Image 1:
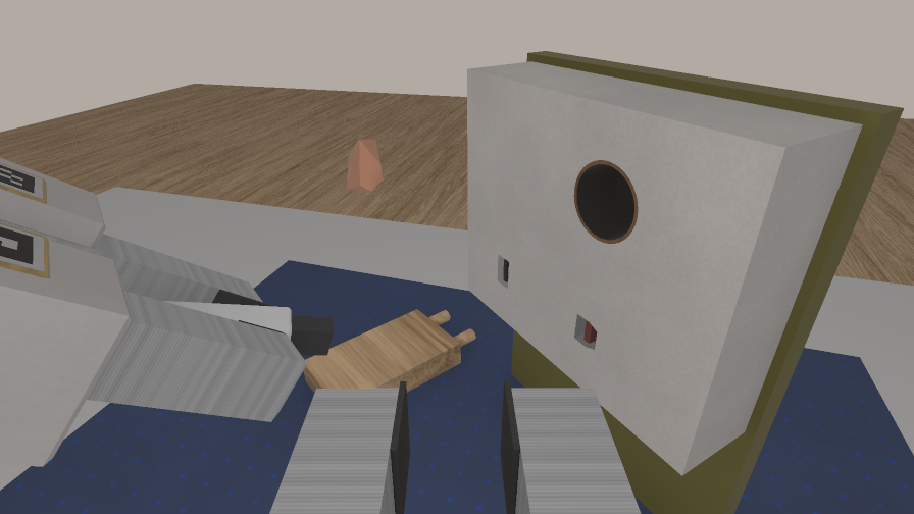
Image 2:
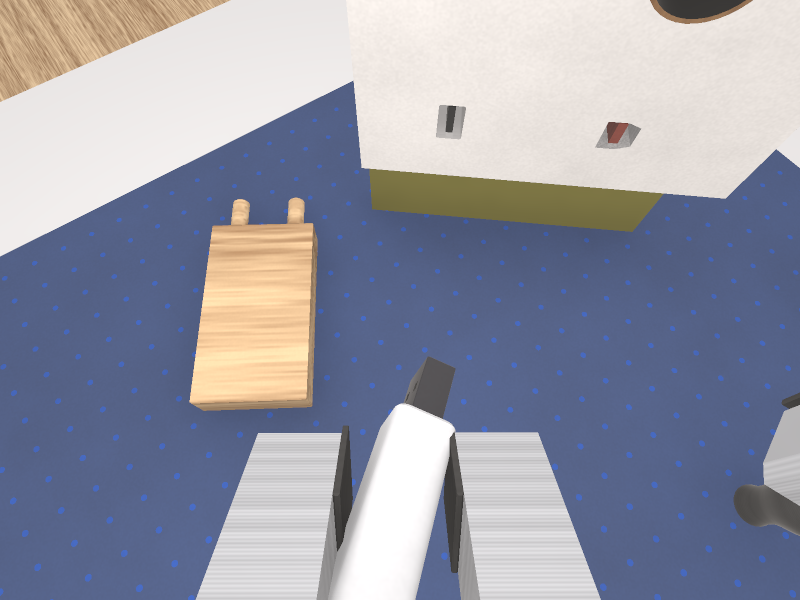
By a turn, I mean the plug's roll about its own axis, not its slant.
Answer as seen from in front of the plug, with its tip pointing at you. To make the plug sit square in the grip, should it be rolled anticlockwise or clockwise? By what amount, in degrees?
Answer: Clockwise, 18°
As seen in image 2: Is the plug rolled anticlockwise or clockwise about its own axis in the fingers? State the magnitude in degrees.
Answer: Clockwise, 18°
